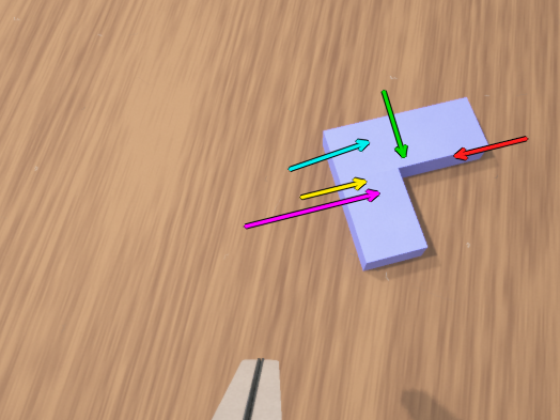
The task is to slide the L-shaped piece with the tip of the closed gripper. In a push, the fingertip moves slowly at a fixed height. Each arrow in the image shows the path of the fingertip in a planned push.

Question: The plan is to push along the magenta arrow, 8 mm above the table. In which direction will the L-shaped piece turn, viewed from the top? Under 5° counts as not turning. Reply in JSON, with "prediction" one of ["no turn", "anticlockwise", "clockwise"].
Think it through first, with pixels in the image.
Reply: The push goes from (246, 226) to (377, 193).
In the image, it goes mostly right.
The center of mass is at (395, 170).
The push's line passes below the center of mass.
Pushing right, below the center of mass, turns it counterclockwise.
Answer: {"prediction": "anticlockwise"}
